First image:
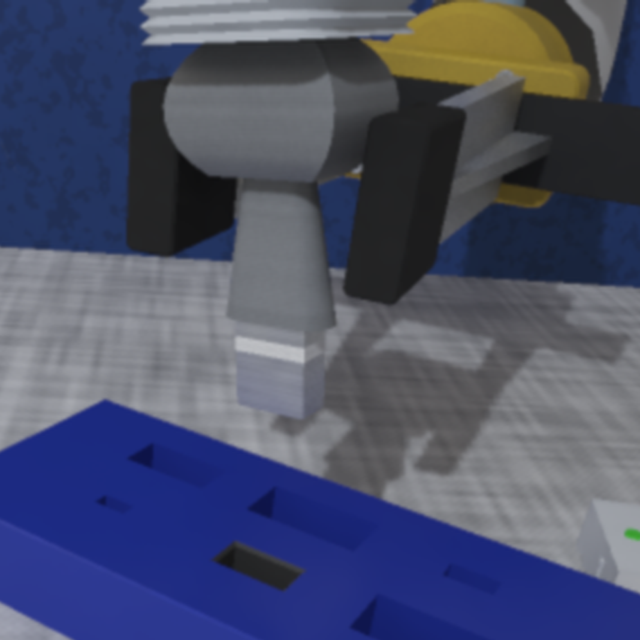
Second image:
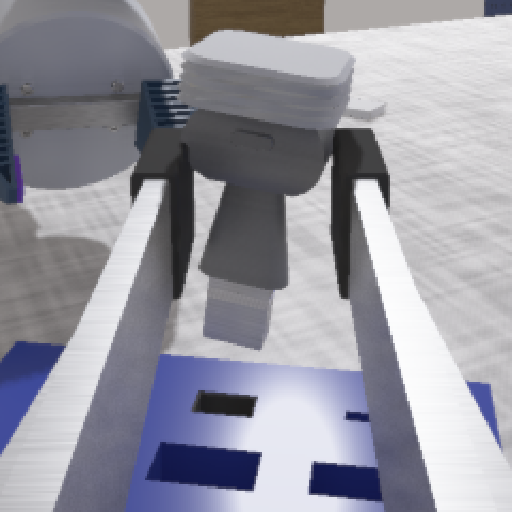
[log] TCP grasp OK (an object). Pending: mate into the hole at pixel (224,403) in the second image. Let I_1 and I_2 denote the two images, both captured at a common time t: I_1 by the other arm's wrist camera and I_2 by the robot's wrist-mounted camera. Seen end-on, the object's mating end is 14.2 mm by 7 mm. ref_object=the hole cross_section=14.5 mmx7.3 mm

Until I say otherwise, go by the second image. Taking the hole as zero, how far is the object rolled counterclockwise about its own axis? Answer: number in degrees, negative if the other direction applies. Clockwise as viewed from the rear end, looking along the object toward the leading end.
-4
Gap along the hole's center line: 0.027 m
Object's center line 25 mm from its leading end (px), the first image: (279,266)
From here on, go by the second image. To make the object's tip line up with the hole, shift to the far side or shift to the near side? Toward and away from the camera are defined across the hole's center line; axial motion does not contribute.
Far side
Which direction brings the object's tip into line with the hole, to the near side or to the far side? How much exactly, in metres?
Far side, 0.012 m
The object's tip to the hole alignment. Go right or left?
Left
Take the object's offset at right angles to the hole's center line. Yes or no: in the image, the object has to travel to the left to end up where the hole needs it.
Yes
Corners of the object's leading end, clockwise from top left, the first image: (239,405), (260,394), (321,407), (301,419)
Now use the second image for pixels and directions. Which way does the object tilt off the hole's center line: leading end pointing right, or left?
Left
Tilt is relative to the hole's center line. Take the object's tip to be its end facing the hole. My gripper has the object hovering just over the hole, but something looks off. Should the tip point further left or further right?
Further right.
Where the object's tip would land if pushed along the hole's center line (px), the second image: (236,436)
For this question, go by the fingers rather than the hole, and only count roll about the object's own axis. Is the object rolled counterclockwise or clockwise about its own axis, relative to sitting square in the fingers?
Clockwise
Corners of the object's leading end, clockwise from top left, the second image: (211,321), (266,335), (260,350), (203,336)
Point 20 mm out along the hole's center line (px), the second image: (223,333)
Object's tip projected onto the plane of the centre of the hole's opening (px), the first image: (264,530)
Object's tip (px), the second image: (235,336)
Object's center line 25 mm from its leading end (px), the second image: (248,238)
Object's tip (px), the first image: (280,406)
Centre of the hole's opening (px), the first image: (258,565)
